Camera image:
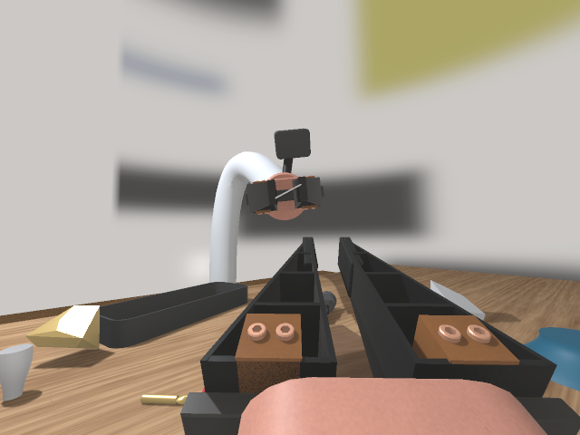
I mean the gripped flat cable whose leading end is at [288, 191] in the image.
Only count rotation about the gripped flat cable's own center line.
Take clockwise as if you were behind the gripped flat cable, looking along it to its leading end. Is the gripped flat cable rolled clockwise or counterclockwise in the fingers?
clockwise
